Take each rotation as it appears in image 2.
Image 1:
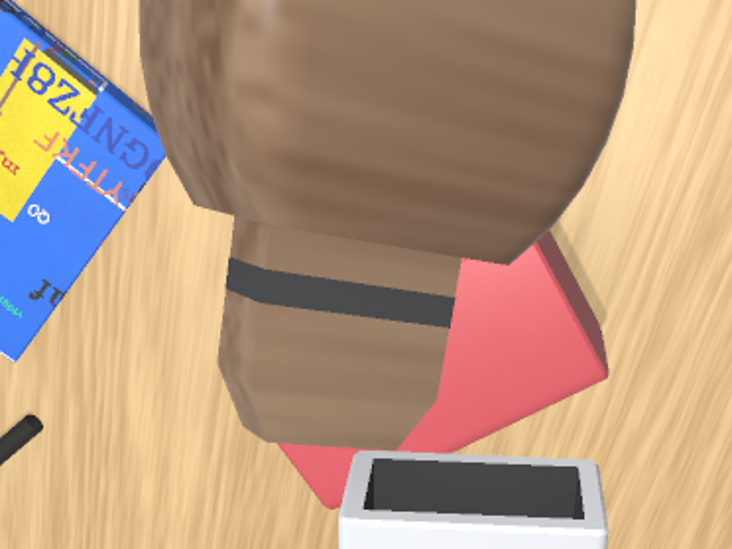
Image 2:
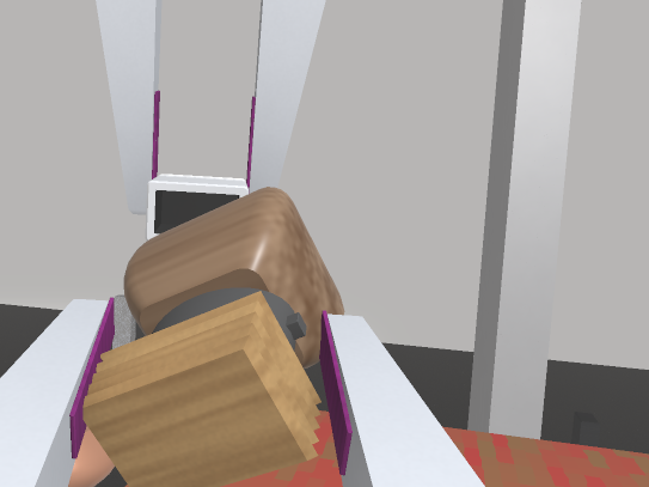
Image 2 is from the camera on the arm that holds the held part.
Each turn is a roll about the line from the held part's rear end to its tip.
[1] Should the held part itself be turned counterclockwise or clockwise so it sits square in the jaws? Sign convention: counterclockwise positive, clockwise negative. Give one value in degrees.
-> -31
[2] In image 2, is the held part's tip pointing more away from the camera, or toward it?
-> Away
